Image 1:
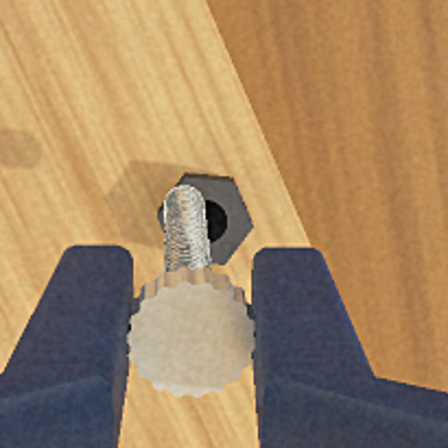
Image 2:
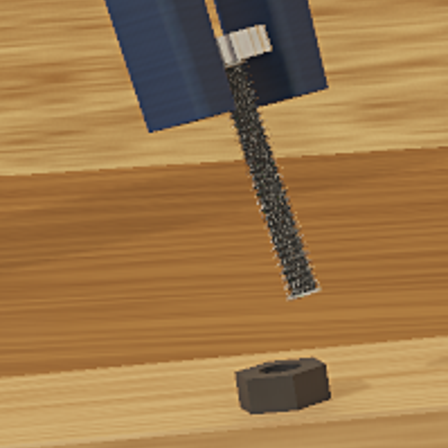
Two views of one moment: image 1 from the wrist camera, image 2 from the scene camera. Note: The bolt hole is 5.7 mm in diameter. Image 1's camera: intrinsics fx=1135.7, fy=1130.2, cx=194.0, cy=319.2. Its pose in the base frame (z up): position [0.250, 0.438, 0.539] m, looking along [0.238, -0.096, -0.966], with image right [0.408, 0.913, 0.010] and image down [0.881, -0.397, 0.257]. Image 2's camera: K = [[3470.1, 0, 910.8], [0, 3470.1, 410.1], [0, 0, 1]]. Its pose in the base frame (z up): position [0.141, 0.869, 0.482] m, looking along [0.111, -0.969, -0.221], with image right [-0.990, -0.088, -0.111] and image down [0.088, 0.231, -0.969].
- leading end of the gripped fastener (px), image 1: (183, 204)
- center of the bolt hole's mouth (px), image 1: (205, 221)
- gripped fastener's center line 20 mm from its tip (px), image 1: (187, 272)
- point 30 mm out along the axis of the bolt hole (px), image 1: (211, 272)
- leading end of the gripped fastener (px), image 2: (305, 295)
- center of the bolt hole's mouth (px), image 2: (280, 368)
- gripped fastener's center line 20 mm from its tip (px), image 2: (256, 150)
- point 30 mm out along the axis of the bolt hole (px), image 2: (245, 144)
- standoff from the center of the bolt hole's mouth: 9.2 mm
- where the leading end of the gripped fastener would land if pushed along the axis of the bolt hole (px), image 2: (315, 363)
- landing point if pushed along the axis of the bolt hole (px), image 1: (183, 192)
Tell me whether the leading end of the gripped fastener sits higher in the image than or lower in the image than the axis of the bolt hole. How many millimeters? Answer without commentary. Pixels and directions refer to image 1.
3.8 mm higher
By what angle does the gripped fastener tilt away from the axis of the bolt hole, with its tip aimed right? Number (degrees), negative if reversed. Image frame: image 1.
-1
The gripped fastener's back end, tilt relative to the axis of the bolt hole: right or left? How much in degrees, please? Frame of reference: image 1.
1 deg right
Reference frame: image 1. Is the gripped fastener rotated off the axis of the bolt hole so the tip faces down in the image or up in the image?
up
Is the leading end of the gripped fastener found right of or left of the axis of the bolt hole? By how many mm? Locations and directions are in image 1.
2.8 mm left
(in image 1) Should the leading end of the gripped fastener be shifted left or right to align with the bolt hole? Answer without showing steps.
right
